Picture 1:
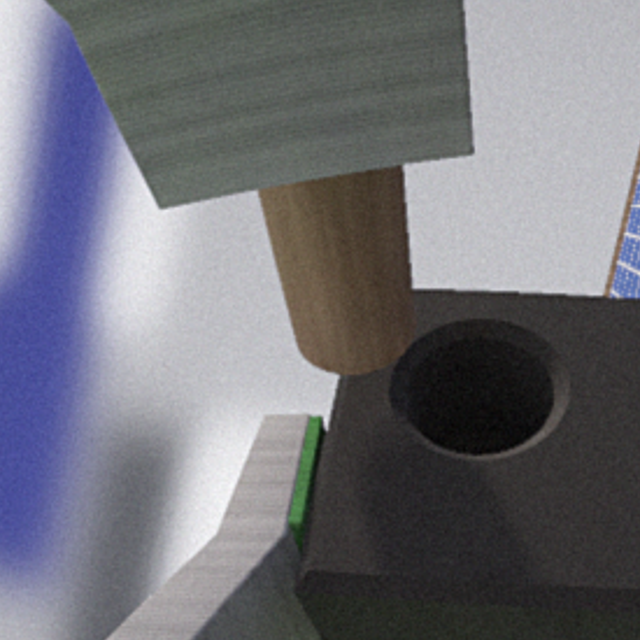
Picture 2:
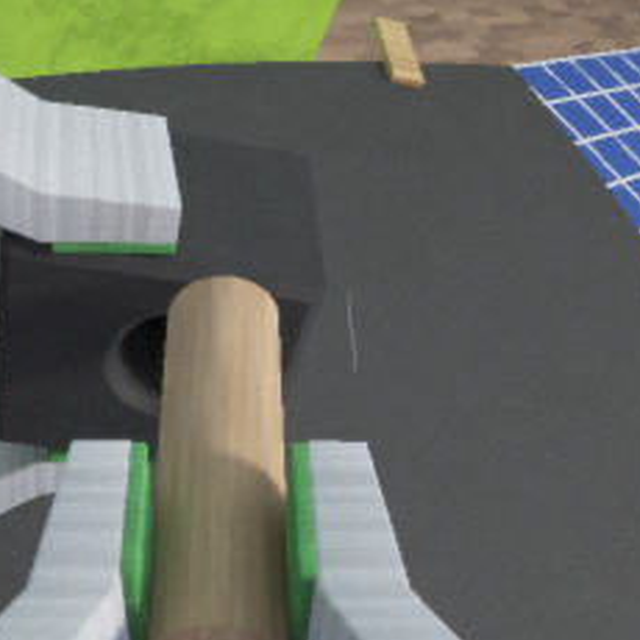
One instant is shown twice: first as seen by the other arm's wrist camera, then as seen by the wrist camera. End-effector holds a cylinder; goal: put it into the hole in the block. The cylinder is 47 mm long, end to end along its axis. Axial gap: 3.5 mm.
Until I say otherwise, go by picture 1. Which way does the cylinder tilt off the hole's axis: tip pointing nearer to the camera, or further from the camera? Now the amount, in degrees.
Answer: 1 degree further

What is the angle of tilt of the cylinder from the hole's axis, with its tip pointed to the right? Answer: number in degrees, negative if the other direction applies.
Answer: -2

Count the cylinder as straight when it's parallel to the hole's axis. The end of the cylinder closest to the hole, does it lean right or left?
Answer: It leans left.

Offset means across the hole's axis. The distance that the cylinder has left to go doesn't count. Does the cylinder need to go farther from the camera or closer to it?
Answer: Closer to the camera, by 6 mm.
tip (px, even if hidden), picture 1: [356, 334]
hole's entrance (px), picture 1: [479, 384]
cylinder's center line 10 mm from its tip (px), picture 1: [344, 266]
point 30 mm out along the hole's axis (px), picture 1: [469, 144]
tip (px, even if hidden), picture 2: [223, 312]
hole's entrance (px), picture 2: [176, 368]
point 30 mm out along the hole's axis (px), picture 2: [168, 556]
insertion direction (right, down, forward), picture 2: [-0.01, -0.80, 0.60]
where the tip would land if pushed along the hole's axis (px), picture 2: [223, 294]
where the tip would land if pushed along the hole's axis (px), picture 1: [361, 356]
